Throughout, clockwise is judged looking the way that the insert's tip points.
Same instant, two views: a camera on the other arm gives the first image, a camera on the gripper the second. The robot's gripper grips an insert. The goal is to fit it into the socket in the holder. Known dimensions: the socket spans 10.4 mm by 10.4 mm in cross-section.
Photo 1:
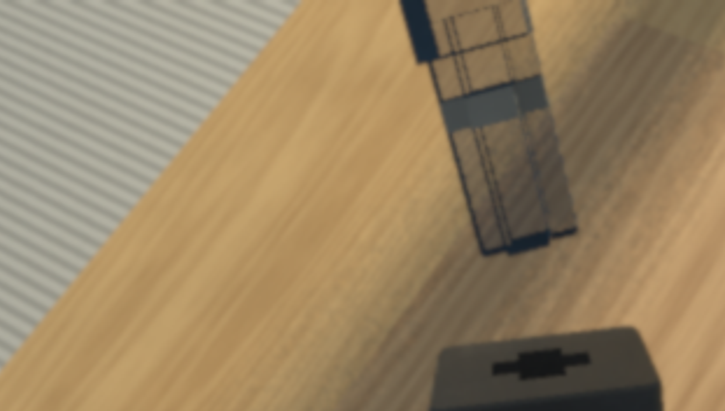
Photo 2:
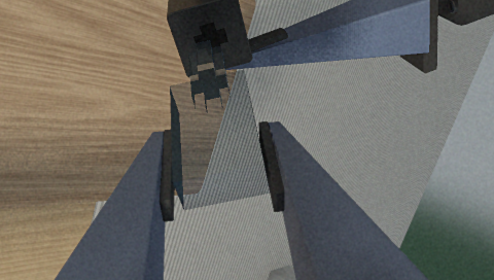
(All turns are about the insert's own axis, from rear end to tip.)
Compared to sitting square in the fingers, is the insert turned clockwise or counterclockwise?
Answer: Counterclockwise
